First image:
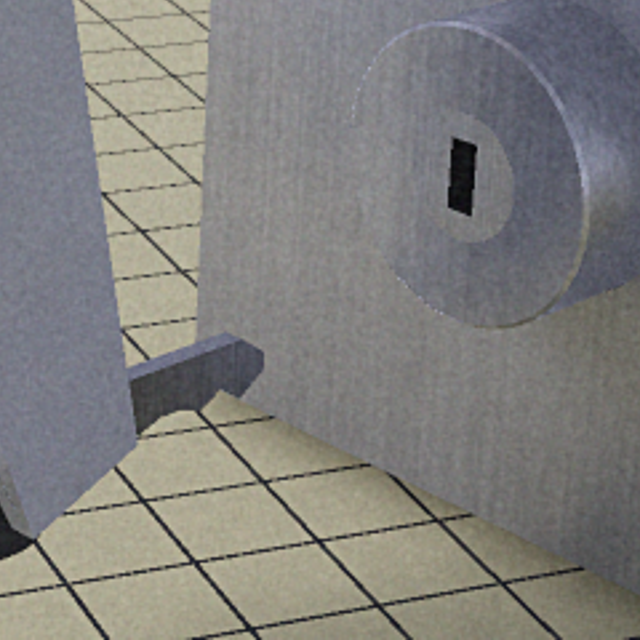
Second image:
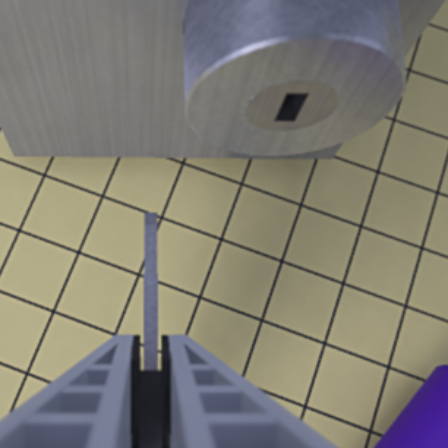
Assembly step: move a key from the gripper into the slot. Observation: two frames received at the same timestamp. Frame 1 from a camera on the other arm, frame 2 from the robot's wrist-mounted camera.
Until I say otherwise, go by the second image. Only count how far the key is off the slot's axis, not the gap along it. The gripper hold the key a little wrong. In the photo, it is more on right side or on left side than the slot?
Left side

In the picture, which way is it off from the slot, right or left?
left

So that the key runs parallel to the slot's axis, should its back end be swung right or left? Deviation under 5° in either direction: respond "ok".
ok

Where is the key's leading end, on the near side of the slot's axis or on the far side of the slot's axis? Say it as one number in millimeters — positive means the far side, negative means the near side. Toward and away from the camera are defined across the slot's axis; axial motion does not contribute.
20
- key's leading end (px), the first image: (255, 357)
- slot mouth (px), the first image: (462, 176)
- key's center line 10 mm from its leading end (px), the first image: (178, 385)
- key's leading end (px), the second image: (150, 214)
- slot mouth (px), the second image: (290, 107)
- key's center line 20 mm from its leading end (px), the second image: (150, 331)
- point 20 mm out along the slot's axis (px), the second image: (299, 250)
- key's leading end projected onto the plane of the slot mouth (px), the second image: (150, 178)
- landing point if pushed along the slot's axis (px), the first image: (303, 339)
